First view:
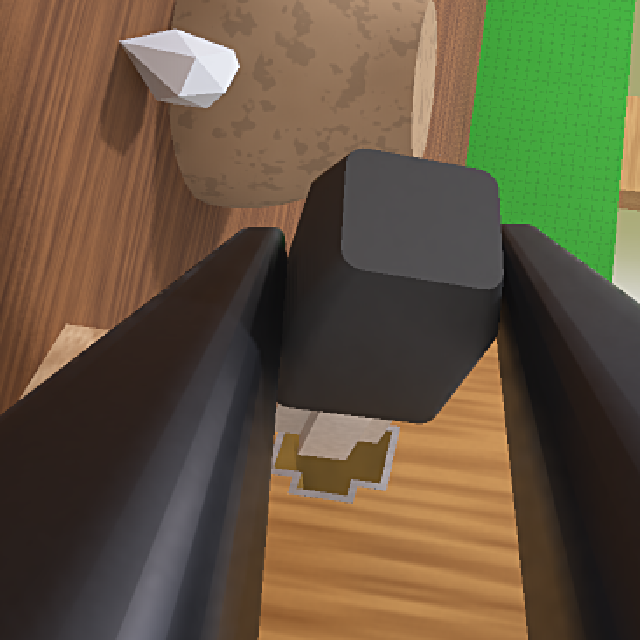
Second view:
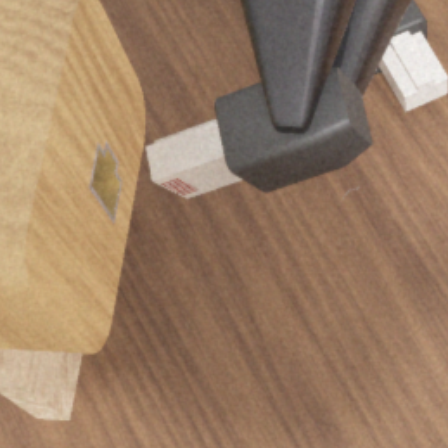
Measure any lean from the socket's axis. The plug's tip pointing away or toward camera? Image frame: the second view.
away
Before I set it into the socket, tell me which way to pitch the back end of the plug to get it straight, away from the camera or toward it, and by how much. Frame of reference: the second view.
Away from the camera by 10°
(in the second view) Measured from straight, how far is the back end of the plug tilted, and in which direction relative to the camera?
10°, toward the camera
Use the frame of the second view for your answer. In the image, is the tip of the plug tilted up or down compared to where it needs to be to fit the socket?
down
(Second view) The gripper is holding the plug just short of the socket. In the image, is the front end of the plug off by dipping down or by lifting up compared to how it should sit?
down
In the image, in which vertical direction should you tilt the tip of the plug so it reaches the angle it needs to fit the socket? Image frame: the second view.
Up
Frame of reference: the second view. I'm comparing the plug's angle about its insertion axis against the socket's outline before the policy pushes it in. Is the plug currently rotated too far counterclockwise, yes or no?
Yes.
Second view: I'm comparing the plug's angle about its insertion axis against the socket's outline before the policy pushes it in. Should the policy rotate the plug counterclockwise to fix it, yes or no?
No.
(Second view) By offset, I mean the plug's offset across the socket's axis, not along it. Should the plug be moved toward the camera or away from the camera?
toward the camera
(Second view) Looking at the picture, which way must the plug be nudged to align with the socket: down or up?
Down
